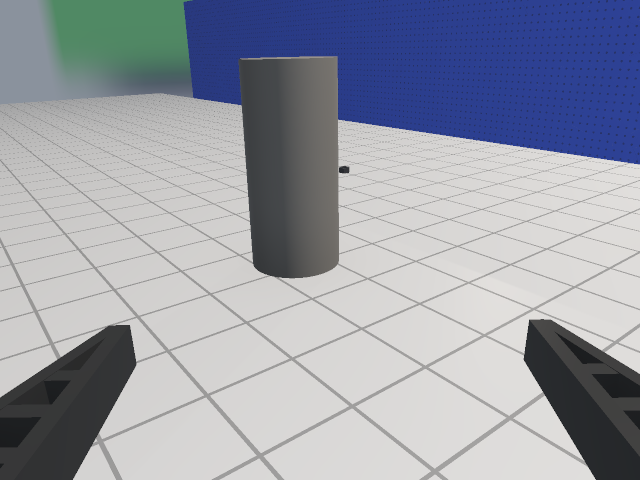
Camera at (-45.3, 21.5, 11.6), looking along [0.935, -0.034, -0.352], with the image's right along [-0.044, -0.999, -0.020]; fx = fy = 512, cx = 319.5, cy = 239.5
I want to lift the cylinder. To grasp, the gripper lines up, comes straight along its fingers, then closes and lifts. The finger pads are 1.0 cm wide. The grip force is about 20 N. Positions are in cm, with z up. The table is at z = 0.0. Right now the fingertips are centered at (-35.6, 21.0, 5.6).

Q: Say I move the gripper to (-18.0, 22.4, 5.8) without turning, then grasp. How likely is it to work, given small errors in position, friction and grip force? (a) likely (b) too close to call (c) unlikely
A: a

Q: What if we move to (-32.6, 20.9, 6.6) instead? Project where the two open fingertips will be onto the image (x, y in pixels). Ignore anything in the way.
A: (167, 252) and (489, 247)

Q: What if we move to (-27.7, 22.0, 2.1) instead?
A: (181, 311) and (403, 307)

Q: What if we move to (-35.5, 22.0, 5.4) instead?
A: (93, 350) and (477, 345)

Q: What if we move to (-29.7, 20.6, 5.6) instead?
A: (200, 246) and (462, 242)

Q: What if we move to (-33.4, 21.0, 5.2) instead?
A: (160, 310) and (488, 305)

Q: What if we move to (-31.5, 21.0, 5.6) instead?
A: (175, 268) and (466, 264)
